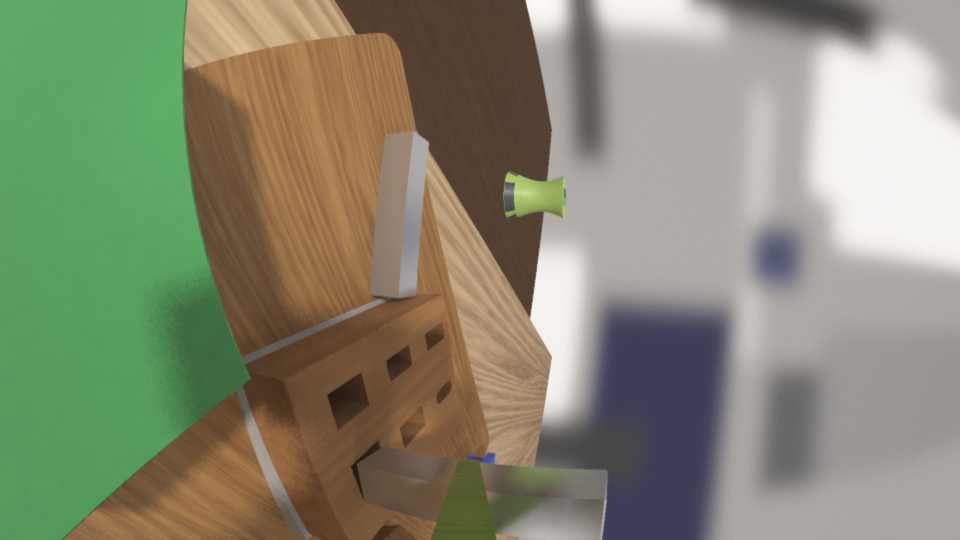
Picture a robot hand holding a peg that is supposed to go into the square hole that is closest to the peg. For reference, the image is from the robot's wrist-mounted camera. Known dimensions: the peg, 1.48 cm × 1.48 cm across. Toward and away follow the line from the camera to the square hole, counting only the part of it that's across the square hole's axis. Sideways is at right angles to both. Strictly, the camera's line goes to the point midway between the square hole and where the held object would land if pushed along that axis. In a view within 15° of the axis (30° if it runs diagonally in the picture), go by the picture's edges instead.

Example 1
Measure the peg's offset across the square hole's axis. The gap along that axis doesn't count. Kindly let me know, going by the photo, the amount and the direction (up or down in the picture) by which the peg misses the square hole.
Down, 0.6 mm

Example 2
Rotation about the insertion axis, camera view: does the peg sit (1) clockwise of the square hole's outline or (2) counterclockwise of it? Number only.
1
